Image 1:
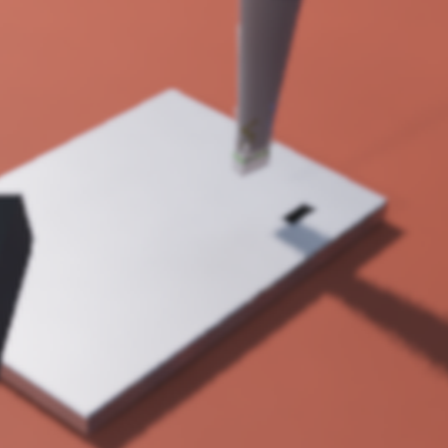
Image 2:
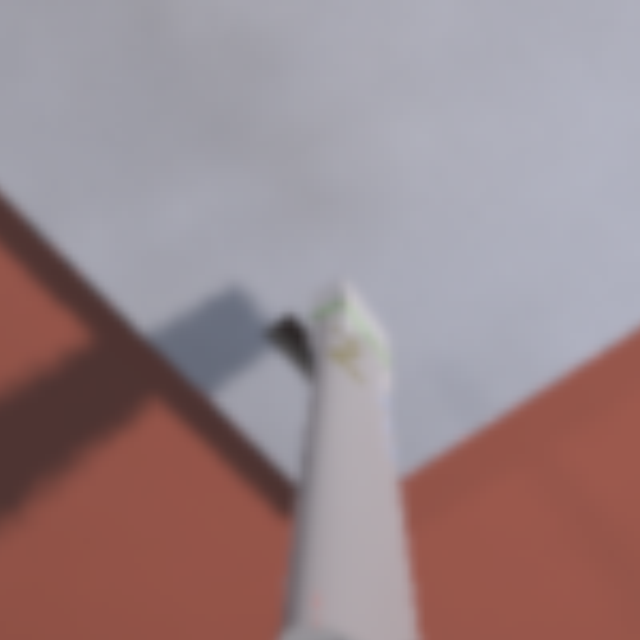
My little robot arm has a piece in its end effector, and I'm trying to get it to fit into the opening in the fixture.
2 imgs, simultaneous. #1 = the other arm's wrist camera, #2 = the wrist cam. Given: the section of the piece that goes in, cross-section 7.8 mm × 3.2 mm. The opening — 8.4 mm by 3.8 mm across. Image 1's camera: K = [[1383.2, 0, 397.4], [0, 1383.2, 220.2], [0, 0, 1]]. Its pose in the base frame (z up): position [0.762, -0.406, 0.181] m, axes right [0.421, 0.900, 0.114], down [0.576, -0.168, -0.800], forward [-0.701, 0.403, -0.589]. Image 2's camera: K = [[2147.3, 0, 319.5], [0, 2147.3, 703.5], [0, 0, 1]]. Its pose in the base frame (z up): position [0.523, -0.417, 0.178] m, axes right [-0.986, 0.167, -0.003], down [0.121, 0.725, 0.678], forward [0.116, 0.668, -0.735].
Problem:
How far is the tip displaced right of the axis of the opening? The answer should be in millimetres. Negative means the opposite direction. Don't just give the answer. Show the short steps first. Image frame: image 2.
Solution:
Tip at (350, 314), opening at (304, 351)
Gap along the axis ≈ 9.6 mm
Pushed straight in, it lands at (349, 256)
Its miss has a component of 45.4 px right
Scale that way ≈ 10.71 px/mm
Offset = 45.4 / 10.71 = 4.2 mm
Answer: 4.2

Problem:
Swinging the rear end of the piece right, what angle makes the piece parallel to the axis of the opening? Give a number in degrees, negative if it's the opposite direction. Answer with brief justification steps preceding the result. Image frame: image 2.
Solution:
Tip at (350, 314)
30 mm back along its center line: (353, 539)
If it were straight, that would be at (353, 523)
The difference has a component of 0.5 px right
At about 12.75 px/mm, that's 0.5 / 12.75 = 0.0 mm
Its rear end leans asin(0.0 / 30) = 0° that way
Answer: 0

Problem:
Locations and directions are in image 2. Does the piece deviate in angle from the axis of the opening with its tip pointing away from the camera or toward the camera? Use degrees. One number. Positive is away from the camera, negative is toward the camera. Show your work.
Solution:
If it were straight, the piece would be seen about 32° from end-on
It's seen about 36° from end-on
Its rear end leans 36 - 32 = 4° away from the camera, so its tip points toward the camera
Answer: -4

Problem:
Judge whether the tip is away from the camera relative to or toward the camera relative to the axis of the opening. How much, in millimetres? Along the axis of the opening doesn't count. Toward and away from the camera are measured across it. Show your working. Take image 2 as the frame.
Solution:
Image 2: tip at (350, 314), opening at (304, 351)
Image 1: tip at (250, 168), opening at (298, 213)
Let g be the gap along the axis, d the offset away from image 2's camera, and s the offset to the right in image 2
s ≈ 4.2 mm
In image 2 it looks -3.3 mm out along the axis: 0.55 g + 0.83 d - 0.02 s = -3.3
In image 1 it looks 8.6 mm out along the axis: 0.81 g + 0.16 d + 0.57 s = 8.6
Solving: g = 9.7 mm, d = -10.3 mm
Answer: Toward, 10.3 mm
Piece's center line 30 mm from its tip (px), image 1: (266, 43)
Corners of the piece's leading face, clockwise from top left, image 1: (231, 170), (258, 159), (269, 166), (241, 177)
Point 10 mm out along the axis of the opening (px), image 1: (302, 175)
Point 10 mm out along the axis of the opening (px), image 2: (303, 412)
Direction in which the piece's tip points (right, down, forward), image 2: [0.00, -0.72, 0.70]
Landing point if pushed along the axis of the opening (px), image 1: (247, 205)

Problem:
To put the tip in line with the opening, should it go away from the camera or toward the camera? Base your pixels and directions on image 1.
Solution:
Toward
